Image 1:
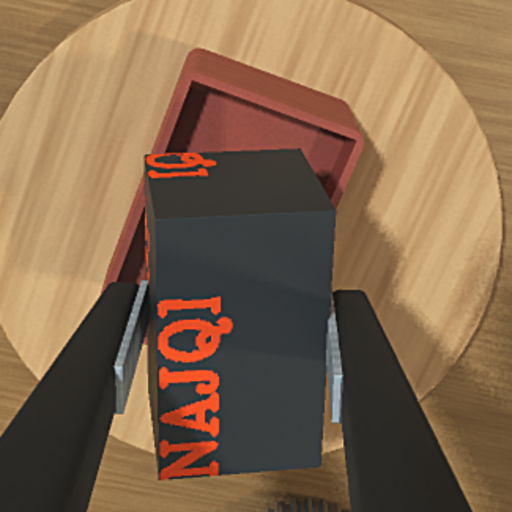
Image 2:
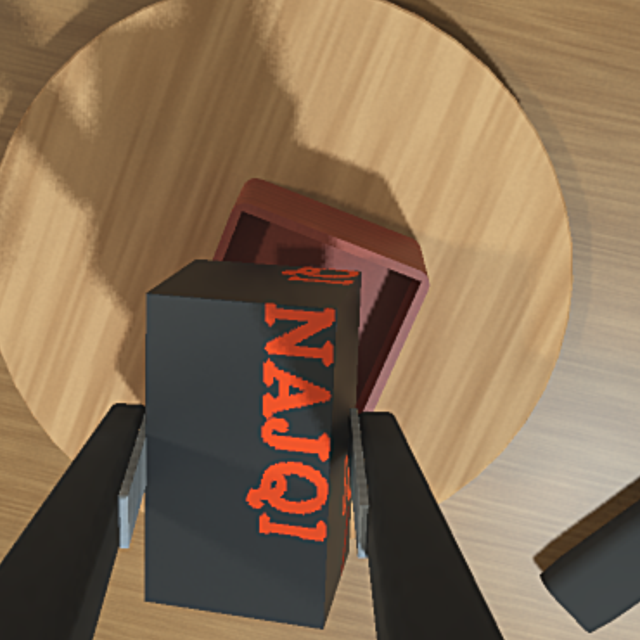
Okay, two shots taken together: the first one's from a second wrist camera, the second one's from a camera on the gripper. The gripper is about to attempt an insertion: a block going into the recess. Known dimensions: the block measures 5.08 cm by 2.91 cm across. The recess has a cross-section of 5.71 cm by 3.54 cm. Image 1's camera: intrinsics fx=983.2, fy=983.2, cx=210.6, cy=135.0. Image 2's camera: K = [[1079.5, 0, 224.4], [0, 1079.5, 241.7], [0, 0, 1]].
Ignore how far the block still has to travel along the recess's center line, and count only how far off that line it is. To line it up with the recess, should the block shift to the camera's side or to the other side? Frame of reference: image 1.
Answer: the camera's side

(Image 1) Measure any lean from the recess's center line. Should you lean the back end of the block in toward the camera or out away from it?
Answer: toward

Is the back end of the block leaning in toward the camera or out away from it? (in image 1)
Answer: away

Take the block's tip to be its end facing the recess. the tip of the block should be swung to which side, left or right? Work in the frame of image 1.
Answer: right

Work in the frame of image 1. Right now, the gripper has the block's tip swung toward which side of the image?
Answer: Left

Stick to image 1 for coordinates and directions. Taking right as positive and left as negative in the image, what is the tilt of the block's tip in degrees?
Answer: -9°

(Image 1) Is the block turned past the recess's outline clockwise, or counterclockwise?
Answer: counterclockwise

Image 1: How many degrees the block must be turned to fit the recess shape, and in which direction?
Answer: 20° clockwise

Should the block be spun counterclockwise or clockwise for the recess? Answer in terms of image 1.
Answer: Clockwise
